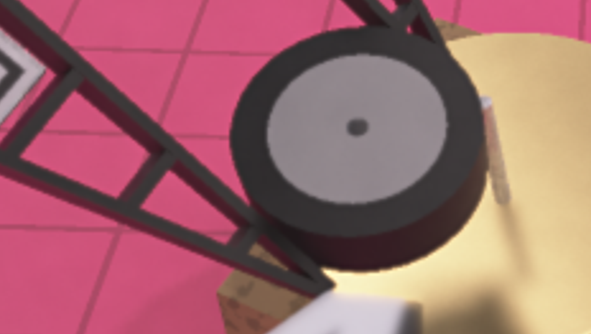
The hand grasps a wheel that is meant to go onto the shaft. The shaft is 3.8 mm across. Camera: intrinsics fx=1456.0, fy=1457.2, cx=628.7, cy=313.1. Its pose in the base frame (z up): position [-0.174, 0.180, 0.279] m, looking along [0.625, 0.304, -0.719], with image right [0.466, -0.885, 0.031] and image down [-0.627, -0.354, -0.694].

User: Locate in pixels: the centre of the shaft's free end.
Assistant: [482, 99]

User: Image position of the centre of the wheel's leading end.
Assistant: [368, 169]

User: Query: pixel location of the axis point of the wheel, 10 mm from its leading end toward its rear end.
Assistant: [360, 140]

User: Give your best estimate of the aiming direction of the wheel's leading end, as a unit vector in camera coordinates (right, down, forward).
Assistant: [-0.02, 0.46, 0.89]

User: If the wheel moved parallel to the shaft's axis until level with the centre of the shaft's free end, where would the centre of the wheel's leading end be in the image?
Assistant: [372, 183]

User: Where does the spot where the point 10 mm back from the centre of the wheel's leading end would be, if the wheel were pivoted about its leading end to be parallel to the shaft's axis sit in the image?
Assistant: [357, 135]

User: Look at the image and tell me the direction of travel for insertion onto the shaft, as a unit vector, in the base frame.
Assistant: [0.19, 0.00, -0.98]

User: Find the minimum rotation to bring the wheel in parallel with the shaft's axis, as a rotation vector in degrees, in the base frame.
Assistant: [-7, 4, -1]

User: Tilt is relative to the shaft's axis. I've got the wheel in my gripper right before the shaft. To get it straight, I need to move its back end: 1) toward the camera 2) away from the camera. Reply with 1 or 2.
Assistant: 2

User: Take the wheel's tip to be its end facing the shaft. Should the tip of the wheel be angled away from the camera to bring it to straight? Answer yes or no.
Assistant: no

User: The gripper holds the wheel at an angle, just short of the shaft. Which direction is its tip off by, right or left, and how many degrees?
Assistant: Left, 2 degrees

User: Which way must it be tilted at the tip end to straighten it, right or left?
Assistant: right

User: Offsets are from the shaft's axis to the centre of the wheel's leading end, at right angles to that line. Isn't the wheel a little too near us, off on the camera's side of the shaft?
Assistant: Yes

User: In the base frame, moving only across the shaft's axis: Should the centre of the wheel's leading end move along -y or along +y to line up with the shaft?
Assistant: -y

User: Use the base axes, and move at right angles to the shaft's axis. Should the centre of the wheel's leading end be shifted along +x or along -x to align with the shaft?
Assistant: +x
